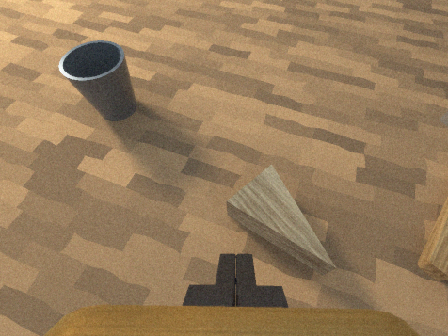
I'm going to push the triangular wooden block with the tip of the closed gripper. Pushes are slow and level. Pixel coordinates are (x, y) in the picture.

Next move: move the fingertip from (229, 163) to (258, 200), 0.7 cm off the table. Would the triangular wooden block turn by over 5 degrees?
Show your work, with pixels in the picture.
In the picture, it goes mostly down.
The center of mass is at (272, 214). Projected to the push's height, it's at (271, 218).
The push's line passes through the center of mass.
Pushing down, through the center of mass, slides it with almost no turn.
Answer: No
